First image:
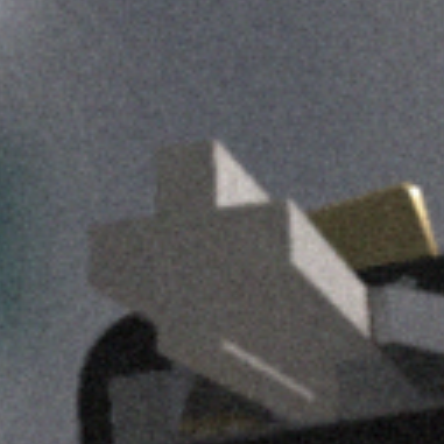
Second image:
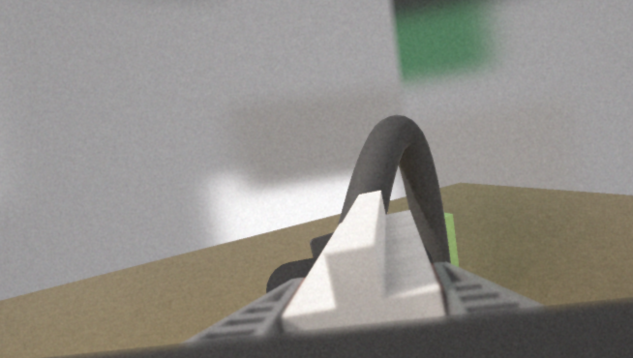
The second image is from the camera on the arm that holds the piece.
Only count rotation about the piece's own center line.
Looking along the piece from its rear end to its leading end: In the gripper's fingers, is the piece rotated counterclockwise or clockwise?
Counterclockwise
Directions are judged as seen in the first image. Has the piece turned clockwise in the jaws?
Yes
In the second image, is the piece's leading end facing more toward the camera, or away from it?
Away
